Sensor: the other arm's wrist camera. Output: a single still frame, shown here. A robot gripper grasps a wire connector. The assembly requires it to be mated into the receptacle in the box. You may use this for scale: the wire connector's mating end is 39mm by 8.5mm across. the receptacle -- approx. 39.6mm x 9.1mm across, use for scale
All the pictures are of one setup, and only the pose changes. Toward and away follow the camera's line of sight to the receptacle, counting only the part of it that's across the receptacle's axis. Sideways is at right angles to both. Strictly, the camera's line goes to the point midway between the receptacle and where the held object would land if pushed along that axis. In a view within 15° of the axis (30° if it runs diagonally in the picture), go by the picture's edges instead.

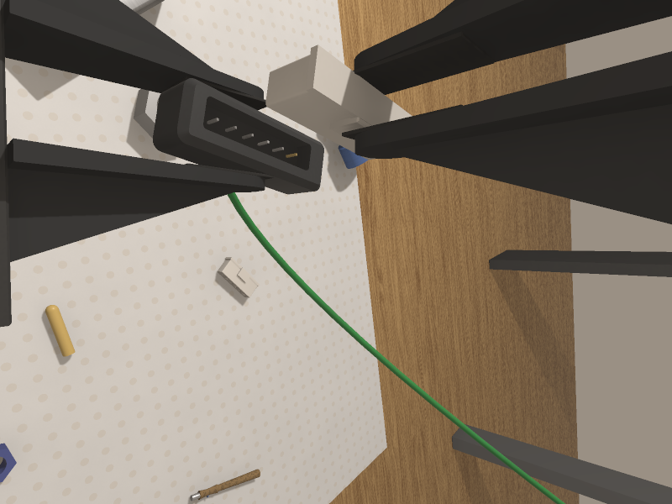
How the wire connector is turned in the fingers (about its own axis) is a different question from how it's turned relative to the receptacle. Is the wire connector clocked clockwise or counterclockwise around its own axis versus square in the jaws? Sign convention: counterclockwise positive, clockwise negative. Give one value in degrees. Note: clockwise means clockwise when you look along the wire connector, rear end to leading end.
-10
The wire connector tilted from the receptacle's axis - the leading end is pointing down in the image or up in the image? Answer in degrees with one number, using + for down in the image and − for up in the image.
0
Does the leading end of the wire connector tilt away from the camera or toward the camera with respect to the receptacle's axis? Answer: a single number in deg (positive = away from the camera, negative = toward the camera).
0
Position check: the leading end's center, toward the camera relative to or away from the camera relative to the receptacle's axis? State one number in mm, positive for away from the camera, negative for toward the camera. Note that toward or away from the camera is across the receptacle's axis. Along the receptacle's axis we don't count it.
-0.3
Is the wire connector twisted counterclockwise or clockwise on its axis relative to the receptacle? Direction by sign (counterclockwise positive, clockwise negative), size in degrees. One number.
0
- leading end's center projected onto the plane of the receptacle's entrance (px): [263, 138]
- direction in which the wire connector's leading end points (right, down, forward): [-0.75, -0.01, 0.66]

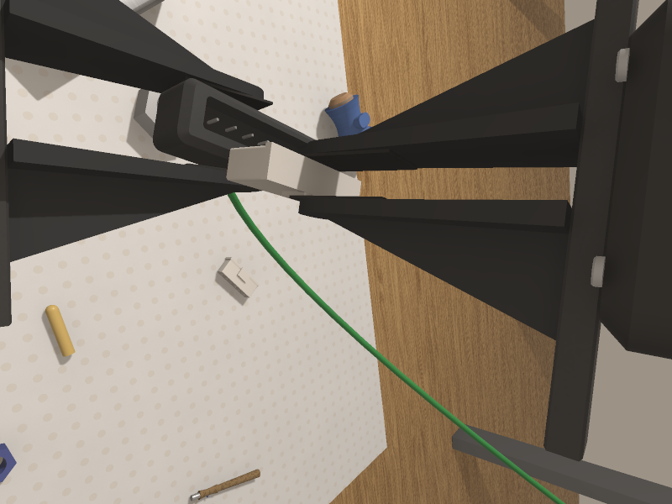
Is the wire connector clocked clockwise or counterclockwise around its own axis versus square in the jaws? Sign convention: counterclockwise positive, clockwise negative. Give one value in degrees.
0
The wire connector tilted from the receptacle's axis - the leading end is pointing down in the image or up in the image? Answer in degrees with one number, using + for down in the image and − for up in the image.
-6
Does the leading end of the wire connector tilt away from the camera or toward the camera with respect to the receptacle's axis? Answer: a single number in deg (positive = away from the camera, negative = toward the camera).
-4
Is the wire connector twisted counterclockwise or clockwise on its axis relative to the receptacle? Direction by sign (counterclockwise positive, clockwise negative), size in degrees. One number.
+3
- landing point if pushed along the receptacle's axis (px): [270, 182]
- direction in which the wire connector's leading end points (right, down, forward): [-0.81, -0.09, 0.58]

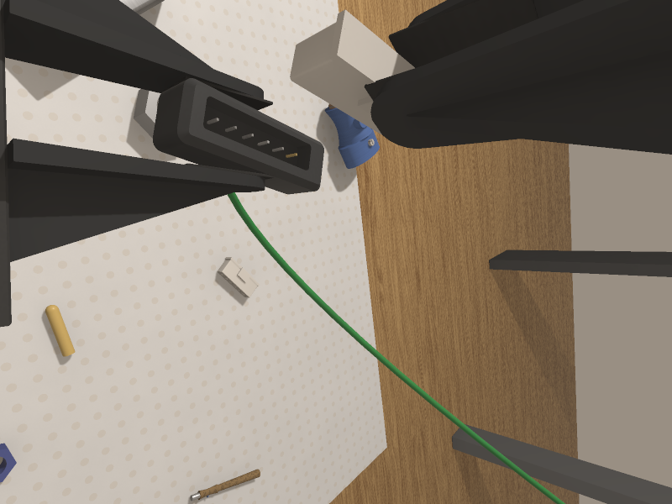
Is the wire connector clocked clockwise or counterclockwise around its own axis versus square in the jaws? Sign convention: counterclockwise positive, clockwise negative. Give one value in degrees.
+21
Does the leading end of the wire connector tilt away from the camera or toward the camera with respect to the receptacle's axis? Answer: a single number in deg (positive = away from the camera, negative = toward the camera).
+6
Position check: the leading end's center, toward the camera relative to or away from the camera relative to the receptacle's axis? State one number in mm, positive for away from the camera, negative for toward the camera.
+1.2
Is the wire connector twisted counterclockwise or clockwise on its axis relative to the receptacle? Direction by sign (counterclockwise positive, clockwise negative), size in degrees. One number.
-3
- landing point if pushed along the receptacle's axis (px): [264, 128]
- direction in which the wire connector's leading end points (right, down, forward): [-0.67, -0.04, 0.74]

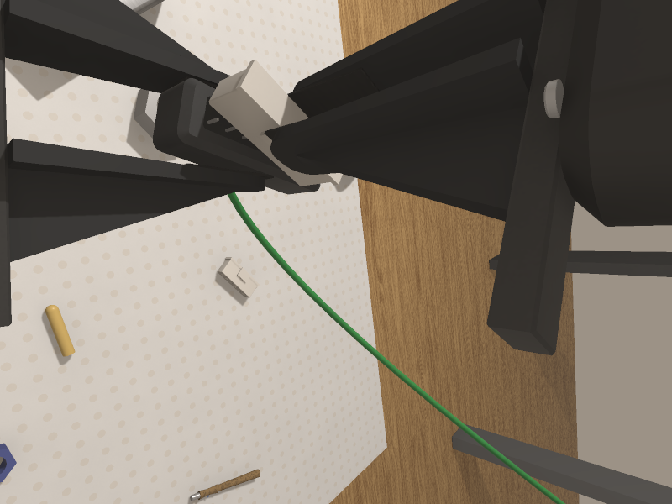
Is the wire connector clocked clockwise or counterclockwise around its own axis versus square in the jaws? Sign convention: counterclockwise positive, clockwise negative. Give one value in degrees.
-3
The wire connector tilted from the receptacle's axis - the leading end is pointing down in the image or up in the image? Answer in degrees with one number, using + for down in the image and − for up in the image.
0
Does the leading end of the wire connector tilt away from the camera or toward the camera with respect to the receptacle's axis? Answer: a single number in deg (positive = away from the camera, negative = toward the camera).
0
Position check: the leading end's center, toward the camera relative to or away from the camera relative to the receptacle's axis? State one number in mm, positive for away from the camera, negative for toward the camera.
0.0
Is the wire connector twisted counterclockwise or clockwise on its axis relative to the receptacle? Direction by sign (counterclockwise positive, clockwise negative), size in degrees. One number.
-20
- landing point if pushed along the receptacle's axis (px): [264, 138]
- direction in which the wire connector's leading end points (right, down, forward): [-0.75, -0.01, 0.66]

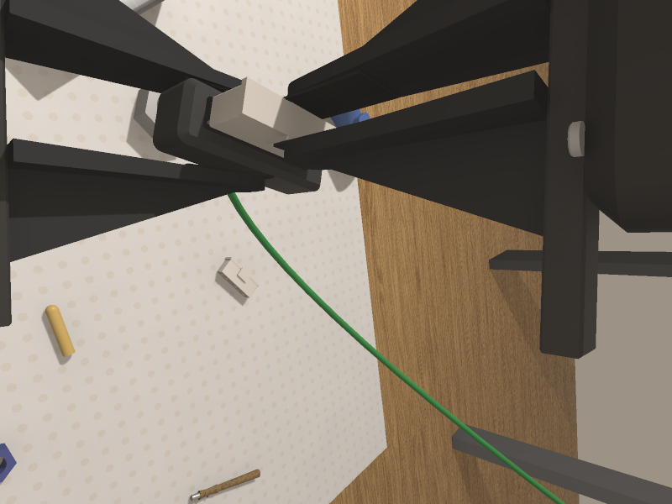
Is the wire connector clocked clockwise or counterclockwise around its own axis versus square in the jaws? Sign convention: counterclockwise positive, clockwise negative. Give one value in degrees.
-5
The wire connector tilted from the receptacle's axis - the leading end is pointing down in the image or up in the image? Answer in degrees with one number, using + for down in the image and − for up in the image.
0
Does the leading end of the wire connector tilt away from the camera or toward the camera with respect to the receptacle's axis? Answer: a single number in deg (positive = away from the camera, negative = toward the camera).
0
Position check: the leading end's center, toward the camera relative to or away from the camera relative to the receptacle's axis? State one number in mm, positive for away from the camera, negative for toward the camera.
+0.1
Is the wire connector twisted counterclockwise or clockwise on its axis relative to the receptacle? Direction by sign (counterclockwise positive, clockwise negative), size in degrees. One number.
0
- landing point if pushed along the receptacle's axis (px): [264, 138]
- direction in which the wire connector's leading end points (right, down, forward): [-0.75, -0.01, 0.66]

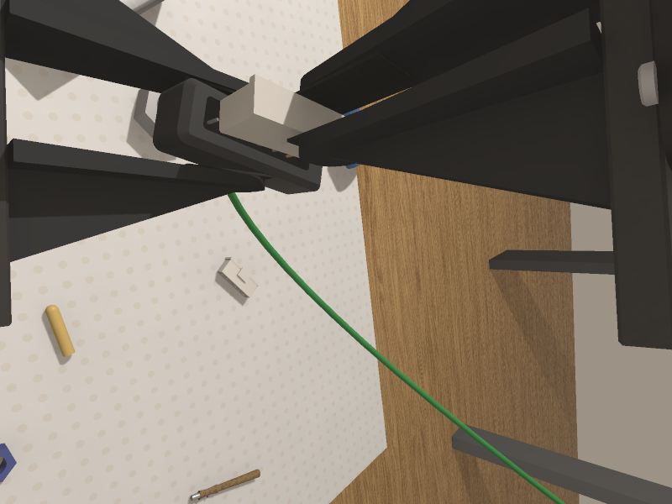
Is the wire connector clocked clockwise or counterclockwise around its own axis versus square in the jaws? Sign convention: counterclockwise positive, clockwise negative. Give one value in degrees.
0
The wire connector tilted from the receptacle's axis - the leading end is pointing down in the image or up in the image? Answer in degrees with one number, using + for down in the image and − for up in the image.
+5
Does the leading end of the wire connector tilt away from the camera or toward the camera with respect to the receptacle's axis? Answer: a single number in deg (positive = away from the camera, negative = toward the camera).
0
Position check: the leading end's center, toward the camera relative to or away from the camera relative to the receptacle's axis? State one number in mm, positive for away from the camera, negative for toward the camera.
-2.4
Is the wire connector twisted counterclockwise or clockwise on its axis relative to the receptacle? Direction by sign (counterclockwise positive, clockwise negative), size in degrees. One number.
+4
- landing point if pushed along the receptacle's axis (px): [259, 143]
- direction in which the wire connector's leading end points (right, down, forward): [-0.72, 0.06, 0.69]

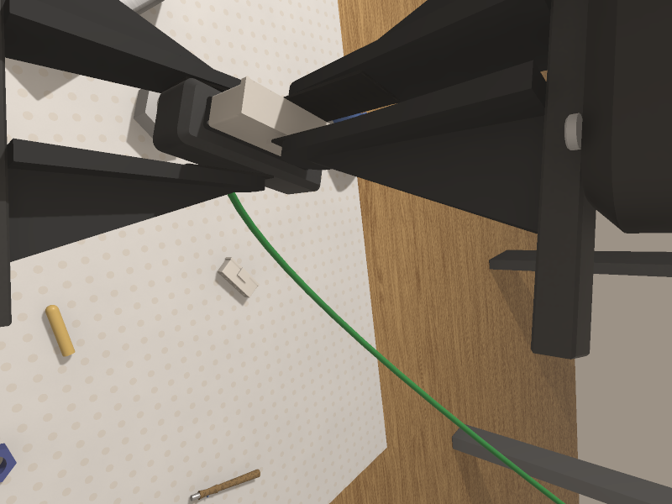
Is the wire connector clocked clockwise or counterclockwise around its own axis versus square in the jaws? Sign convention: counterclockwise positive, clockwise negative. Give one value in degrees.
0
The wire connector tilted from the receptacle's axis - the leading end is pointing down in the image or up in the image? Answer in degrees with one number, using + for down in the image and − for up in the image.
0
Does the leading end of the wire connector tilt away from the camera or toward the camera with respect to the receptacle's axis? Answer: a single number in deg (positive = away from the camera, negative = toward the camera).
0
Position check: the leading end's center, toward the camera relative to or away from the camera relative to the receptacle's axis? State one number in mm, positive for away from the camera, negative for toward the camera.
0.0
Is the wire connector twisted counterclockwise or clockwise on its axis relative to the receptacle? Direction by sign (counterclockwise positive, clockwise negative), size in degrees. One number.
0
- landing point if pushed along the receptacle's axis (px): [263, 137]
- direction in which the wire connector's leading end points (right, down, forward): [-0.75, -0.02, 0.66]

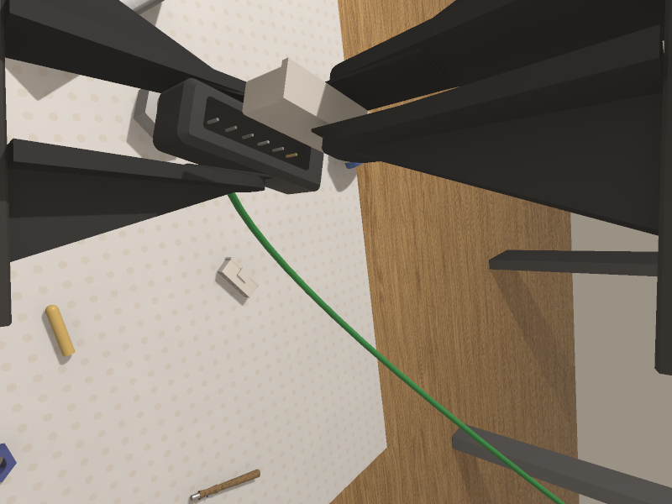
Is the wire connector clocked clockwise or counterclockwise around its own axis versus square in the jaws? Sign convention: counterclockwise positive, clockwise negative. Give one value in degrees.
0
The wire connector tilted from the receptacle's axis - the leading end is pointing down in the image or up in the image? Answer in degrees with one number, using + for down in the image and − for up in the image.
0
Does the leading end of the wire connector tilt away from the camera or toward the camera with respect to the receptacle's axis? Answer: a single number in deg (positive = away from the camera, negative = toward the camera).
0
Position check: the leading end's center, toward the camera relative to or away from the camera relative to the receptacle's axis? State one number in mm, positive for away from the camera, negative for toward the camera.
0.0
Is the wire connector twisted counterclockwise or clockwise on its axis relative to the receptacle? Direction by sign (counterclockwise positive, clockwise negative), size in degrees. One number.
0
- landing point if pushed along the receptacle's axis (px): [263, 137]
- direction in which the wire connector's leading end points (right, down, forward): [-0.75, -0.01, 0.66]
